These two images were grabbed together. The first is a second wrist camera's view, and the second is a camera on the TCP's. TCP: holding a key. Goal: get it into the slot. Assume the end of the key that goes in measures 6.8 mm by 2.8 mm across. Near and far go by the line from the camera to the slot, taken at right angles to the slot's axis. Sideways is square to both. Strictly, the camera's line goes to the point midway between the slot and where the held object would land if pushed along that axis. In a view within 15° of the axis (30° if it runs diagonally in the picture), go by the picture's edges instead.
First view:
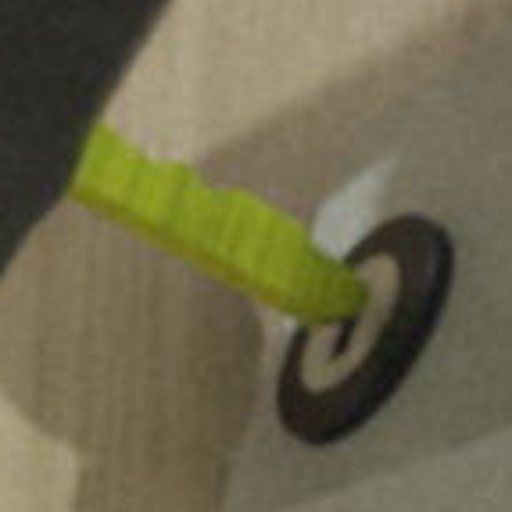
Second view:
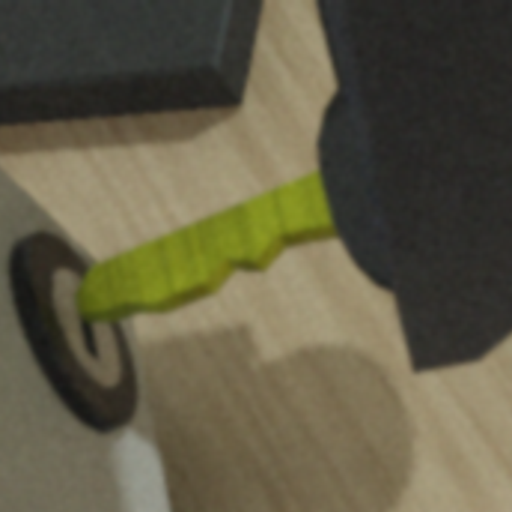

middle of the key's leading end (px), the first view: (359, 305)
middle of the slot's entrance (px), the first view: (348, 323)
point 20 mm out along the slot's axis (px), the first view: (160, 214)
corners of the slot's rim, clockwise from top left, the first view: (349, 294), (370, 282), (347, 354), (327, 364)
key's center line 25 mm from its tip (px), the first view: (110, 168)
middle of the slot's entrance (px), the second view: (87, 328)
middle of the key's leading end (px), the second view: (81, 309)
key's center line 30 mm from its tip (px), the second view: (350, 198)
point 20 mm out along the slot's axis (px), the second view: (255, 252)
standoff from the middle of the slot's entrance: 1 mm
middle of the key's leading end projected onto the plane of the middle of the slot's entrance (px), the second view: (71, 314)
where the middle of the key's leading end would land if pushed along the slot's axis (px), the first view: (370, 312)

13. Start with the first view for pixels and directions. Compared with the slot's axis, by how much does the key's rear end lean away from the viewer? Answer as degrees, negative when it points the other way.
2

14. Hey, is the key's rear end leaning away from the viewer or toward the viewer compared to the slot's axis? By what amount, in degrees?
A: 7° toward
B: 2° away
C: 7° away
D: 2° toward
B

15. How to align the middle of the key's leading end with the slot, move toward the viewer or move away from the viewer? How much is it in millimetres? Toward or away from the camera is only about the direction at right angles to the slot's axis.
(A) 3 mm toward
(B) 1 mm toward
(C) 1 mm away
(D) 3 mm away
D

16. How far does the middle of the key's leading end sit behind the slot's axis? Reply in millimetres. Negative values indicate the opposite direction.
-3

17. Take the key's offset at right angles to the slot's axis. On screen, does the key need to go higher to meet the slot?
No

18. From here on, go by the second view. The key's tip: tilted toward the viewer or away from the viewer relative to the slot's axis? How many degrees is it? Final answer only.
toward, 2°
